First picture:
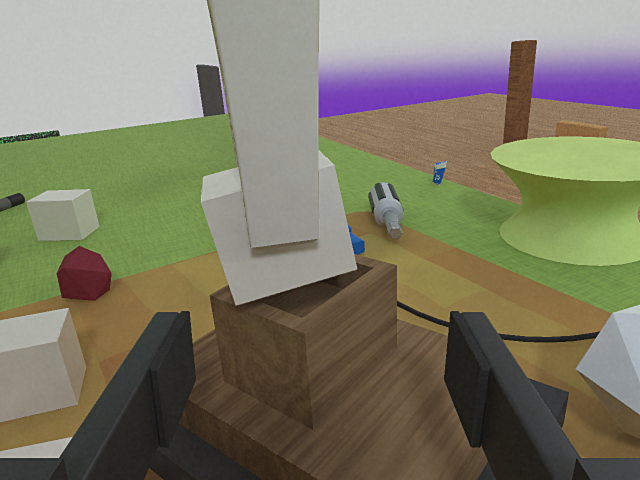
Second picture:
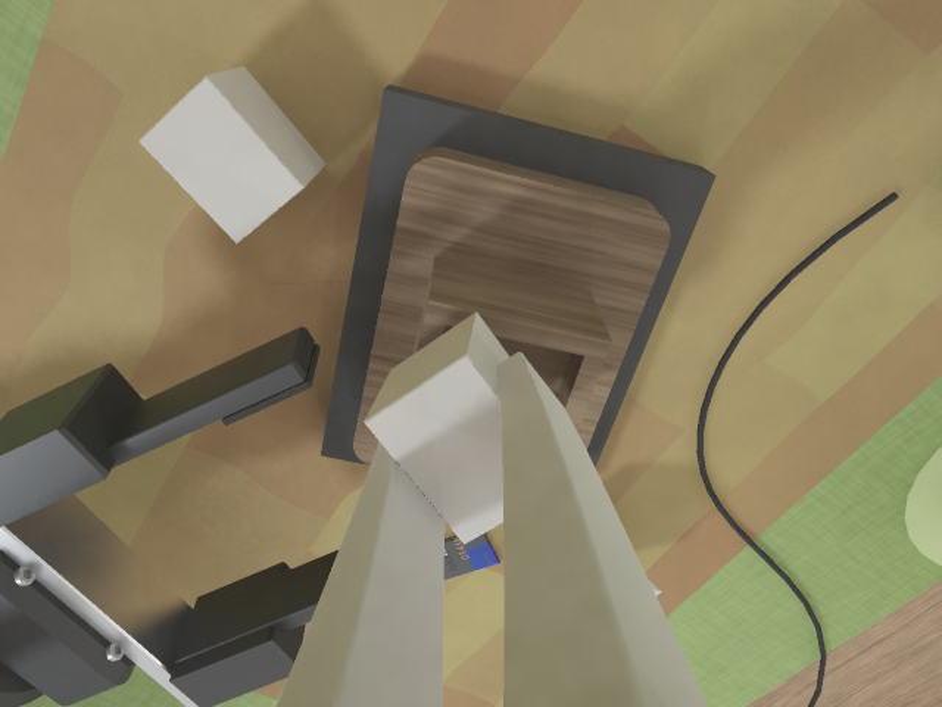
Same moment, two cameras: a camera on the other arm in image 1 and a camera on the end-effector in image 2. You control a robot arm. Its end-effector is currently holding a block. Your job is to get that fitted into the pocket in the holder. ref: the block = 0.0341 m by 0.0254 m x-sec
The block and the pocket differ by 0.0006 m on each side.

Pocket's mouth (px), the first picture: (306, 279)
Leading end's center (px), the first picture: (290, 269)
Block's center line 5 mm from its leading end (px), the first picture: (286, 254)
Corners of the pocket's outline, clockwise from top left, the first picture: (234, 292), (309, 250), (373, 267), (302, 318)
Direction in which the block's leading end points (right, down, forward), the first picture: [0.22, 0.90, 0.39]
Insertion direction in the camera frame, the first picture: [0.06, 0.92, 0.39]
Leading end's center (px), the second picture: (475, 395)
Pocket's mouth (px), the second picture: (501, 386)
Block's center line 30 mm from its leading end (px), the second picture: (465, 453)
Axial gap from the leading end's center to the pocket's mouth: 6.6 mm
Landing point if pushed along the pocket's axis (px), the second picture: (474, 382)
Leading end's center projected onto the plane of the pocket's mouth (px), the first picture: (292, 289)

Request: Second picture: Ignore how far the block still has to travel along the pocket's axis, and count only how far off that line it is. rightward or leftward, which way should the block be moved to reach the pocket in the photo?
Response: rightward

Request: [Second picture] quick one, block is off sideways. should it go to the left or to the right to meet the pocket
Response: to the right

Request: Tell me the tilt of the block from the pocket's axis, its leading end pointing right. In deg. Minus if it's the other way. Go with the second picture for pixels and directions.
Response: 3.5

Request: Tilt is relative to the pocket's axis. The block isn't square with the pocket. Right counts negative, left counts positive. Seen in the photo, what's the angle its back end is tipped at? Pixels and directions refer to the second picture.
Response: 3.5°

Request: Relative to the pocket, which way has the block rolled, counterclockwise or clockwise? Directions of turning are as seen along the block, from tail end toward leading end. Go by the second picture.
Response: Clockwise

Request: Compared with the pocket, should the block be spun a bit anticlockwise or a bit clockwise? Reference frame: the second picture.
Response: anticlockwise

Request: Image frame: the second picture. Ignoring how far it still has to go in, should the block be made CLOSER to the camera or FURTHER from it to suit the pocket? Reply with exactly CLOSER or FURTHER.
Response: FURTHER

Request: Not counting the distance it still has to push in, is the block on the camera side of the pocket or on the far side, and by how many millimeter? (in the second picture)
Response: On the camera side, 1.6 mm.

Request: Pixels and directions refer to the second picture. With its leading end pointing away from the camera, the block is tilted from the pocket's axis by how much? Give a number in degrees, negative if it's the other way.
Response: 8.6
